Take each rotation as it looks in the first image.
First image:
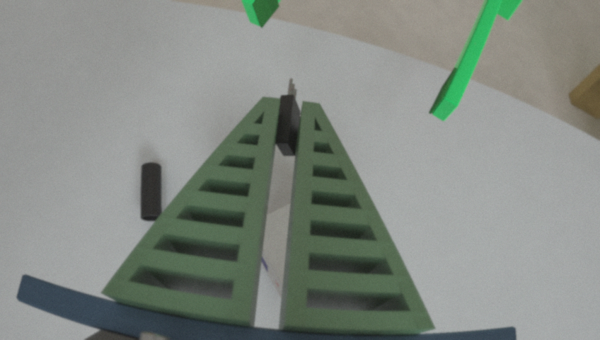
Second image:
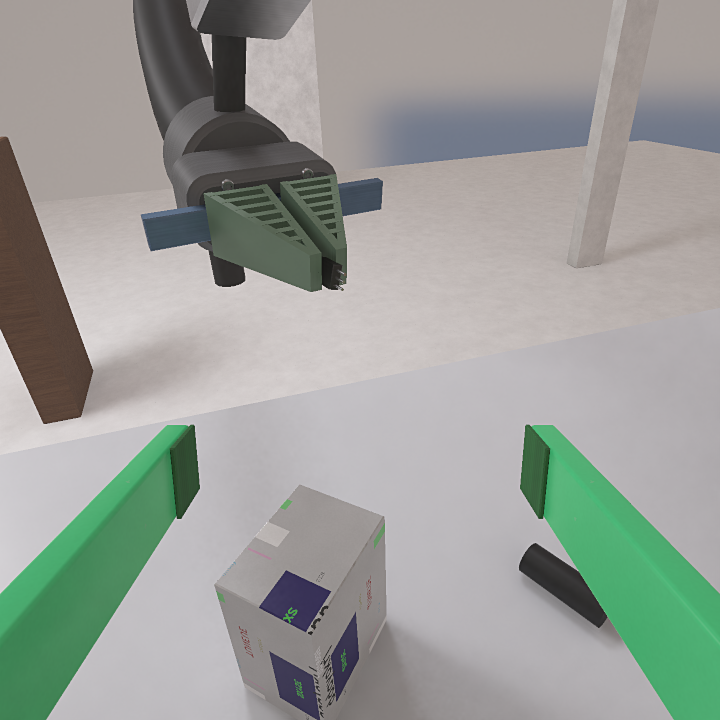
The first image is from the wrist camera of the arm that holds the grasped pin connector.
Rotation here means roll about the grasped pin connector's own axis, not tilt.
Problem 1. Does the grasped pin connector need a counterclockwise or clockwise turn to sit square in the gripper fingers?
Clockwise
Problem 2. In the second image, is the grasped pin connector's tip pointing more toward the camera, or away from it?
Toward
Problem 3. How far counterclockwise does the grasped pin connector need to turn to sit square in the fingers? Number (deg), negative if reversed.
-17
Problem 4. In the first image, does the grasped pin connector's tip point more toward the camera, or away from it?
Away
